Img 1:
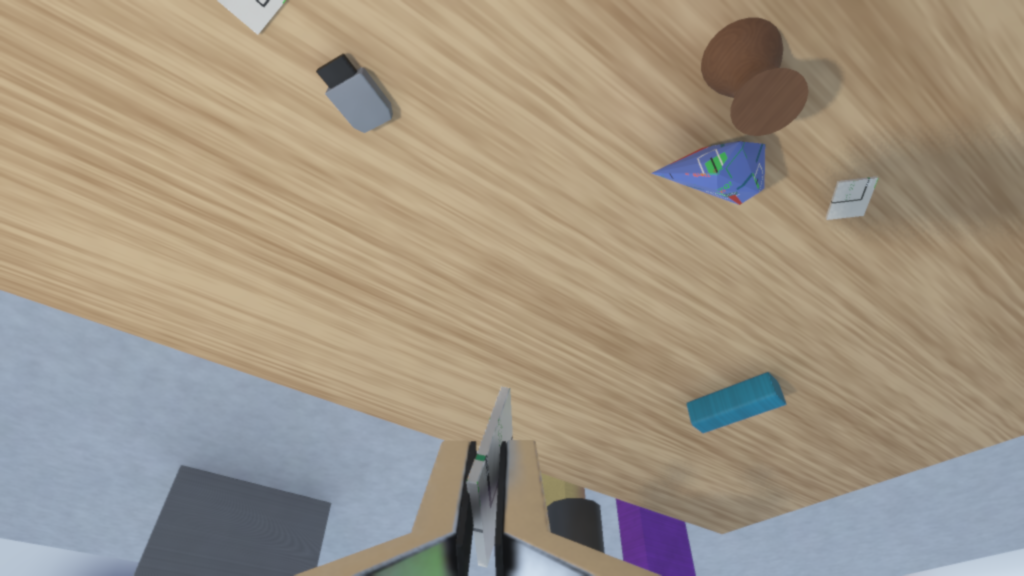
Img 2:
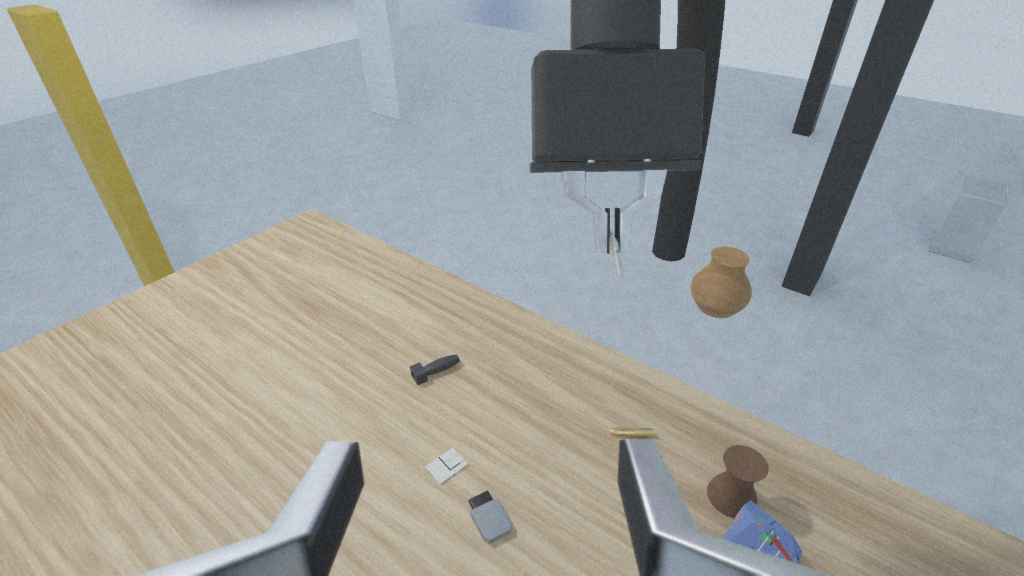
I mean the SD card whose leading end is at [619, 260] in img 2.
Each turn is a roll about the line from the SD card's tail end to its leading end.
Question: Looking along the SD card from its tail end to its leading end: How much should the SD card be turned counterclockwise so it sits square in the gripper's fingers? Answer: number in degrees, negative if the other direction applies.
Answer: 14
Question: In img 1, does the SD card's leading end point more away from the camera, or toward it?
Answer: Away
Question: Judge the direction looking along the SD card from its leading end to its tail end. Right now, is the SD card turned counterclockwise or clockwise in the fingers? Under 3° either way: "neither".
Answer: Counterclockwise
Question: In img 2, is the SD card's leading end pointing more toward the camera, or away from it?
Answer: Toward
